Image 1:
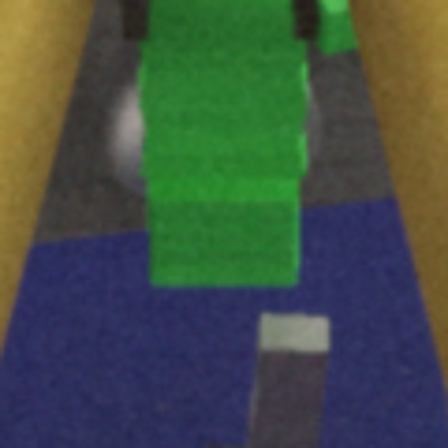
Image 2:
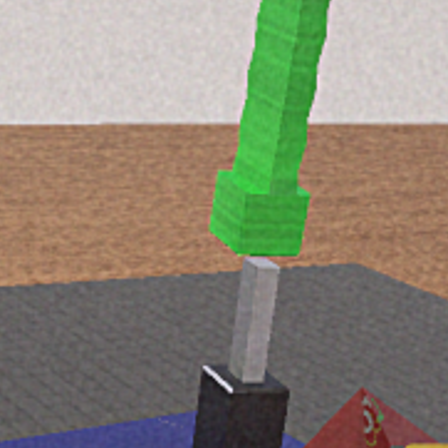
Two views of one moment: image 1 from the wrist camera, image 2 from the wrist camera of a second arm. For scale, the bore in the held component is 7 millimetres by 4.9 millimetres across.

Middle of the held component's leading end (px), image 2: [253, 243]
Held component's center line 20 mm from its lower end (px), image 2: [272, 131]
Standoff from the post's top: 6 mm
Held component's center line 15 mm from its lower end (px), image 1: [223, 126]
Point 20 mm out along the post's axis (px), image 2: [276, 154]
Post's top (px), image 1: [294, 332]
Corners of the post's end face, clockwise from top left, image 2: [243, 257], [265, 257], [280, 267], [258, 267]
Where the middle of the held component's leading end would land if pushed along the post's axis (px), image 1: [219, 284]
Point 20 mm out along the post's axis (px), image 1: [312, 177]
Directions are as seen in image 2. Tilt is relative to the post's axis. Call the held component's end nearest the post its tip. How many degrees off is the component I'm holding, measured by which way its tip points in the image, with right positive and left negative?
-2°
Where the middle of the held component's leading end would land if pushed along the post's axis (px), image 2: [249, 273]
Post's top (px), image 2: [261, 262]
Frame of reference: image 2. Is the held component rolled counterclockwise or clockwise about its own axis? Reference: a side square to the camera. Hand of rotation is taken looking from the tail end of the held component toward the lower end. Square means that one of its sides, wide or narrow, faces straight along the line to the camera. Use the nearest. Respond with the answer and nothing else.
Counterclockwise
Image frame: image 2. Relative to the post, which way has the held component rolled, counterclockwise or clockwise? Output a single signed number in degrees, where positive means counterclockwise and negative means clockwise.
0
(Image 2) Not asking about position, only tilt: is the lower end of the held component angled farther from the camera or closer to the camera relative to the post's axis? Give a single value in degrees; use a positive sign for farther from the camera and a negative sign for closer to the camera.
4
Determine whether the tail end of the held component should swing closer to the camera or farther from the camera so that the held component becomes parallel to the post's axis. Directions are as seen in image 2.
Farther
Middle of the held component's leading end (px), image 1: [223, 243]
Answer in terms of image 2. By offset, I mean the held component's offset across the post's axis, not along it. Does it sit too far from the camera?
No.
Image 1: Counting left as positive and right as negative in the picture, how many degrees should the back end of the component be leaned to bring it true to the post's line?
-4°
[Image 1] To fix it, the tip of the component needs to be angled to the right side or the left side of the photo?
It needs to be angled to the left side.
